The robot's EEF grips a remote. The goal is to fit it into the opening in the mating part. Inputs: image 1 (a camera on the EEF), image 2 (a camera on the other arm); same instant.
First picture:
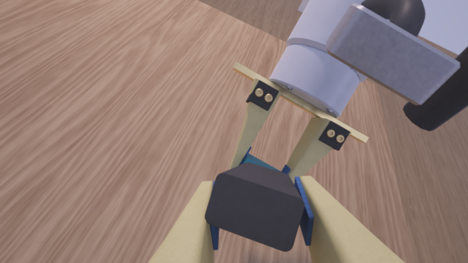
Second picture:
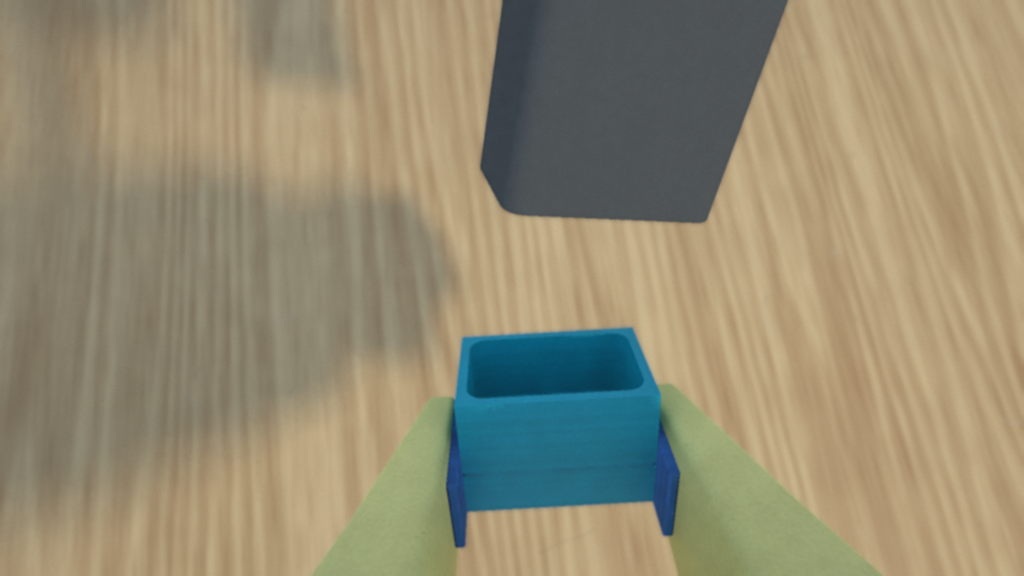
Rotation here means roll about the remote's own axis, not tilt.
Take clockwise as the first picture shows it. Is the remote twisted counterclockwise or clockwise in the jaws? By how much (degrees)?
20° clockwise
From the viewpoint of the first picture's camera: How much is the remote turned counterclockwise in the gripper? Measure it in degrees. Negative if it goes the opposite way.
-20
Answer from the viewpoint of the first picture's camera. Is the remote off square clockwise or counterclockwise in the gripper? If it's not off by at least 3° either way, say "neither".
Clockwise
